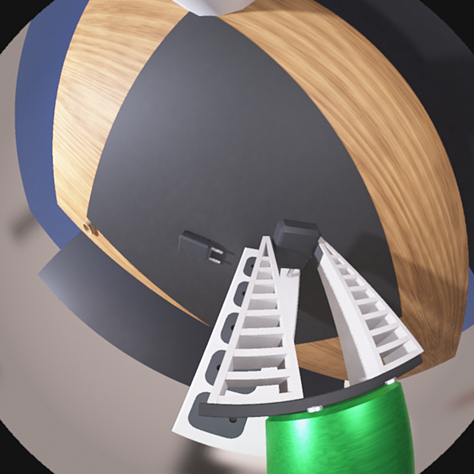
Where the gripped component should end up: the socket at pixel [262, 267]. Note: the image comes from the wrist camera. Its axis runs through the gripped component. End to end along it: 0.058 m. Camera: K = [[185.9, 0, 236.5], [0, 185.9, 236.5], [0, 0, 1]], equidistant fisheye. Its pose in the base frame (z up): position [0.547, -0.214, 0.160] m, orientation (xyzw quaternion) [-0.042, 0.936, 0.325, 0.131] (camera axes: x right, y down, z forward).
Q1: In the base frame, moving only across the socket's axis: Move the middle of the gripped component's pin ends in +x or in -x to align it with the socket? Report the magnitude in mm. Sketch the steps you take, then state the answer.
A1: Move right ≈ -15.9 mm, along [-1.00, 0.00, -0.02]
Move away from the camera ≈ 12.3 mm, along [0.02, 0.00, -1.00]
x: -15.9 × -1.0 + 12.3 × 0.02 = 16.1 mm
Final answer: +x, 16.1 mm
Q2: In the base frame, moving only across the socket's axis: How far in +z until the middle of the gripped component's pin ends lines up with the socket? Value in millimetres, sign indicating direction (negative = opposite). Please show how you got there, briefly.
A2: Move right ≈ -15.9 mm, along [-1.00, 0.00, -0.02]
Move away from the camera ≈ 12.3 mm, along [0.02, 0.00, -1.00]
z: -15.9 × -0.02 + 12.3 × -1.0 = -12.0 mm
Final answer: -12.0
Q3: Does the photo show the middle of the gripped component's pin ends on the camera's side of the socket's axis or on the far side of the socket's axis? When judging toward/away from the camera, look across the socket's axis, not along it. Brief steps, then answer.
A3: Tip at x=278, y=275, socket at x=262, y=267
Gap along the axis ≈ 6.6 mm
Pushed straight in, it lands at x=277, y=280
Its miss has a component of 9.7 px towards the camera
Scale that way ≈ 0.79 px/mm
Offset = 9.7 / 0.79 = 12.3 mm
Final answer: camera's side
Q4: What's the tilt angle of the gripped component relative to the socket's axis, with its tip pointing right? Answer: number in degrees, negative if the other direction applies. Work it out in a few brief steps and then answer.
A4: Tip at x=278, y=275
50 mm back along its center line: x=298, y=233
If it were straight, that would be at x=288, y=230
The difference has a component of 10.4 px right
At about 1.36 px/mm, that's 10.4 / 1.36 = 7.6 mm
Its back end leans asin(7.6 / 50) = 9° that way, so its tip points left
Final answer: -9
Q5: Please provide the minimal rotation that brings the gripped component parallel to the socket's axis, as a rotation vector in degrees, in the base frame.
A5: [0, 0, 9]
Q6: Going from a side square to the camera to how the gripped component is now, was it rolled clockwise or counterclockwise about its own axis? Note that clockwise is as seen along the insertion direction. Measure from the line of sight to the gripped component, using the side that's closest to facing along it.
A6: counterclockwise
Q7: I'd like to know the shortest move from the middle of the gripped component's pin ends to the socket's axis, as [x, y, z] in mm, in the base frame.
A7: [16.1, 0.0, -12.0]
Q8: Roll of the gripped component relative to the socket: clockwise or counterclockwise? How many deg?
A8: counterclockwise, 16°
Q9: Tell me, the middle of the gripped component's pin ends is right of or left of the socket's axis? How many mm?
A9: right, 15.9 mm
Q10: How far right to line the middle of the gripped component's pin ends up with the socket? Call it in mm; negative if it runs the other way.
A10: -15.9
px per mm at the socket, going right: 1.0
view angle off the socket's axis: 43°
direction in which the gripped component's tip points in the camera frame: [-0.14, 0.75, 0.65]
